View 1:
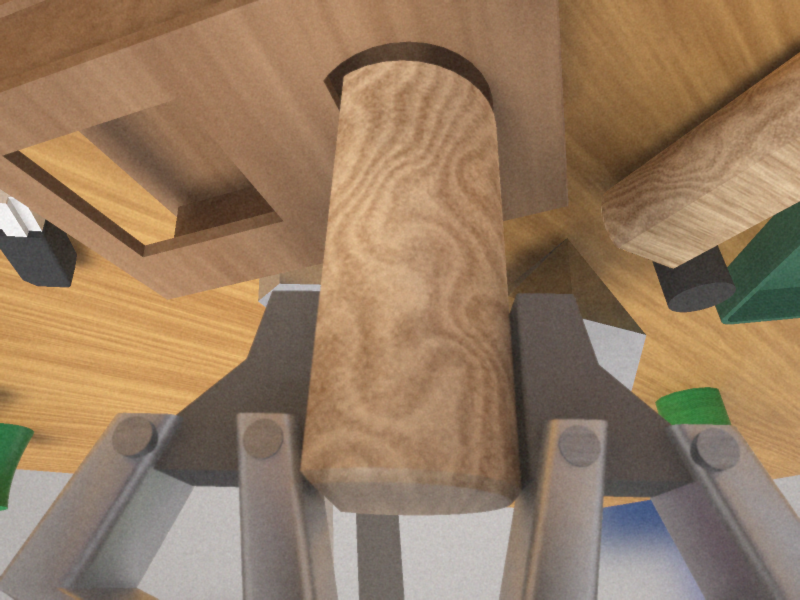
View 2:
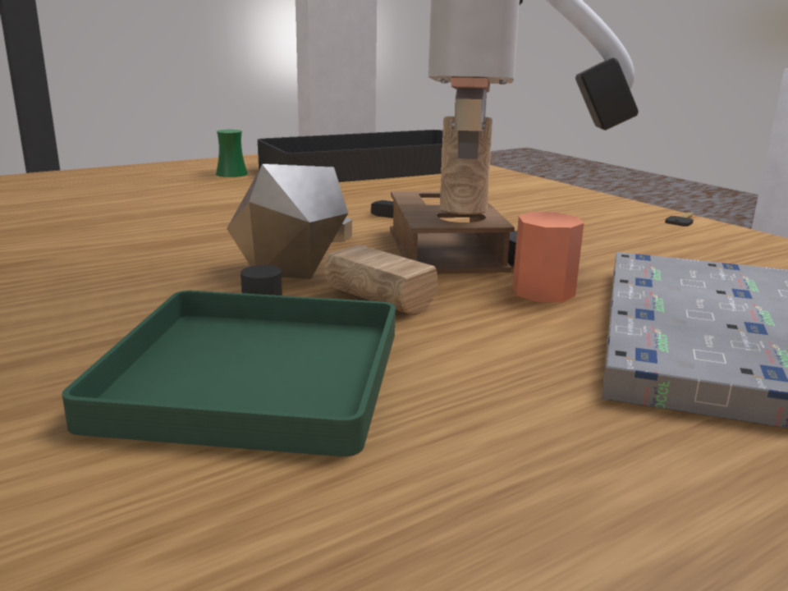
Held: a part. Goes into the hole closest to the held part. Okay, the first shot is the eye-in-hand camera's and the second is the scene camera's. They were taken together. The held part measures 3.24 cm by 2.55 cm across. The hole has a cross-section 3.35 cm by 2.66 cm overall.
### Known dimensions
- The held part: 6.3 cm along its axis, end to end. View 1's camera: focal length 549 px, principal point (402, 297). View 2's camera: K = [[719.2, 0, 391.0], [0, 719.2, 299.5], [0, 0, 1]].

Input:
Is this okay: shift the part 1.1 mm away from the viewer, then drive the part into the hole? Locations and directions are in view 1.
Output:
No. Swing the part's rear end 6° to the right, pivoting on its tip. Turn it 15° anticlockwise, as seen from its rear end. Then make that move, and guide it straight in.
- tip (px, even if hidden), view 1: (404, 132)
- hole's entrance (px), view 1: (402, 122)
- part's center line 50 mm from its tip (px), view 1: (395, 404)
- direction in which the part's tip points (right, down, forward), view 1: [0.03, -0.89, 0.46]
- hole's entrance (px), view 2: (461, 216)
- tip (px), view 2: (463, 211)
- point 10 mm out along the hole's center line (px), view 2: (462, 201)
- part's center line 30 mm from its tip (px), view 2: (465, 166)
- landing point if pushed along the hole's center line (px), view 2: (462, 216)
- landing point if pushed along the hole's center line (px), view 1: (402, 117)
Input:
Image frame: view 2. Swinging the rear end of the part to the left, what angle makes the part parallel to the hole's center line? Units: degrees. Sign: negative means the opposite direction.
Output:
0
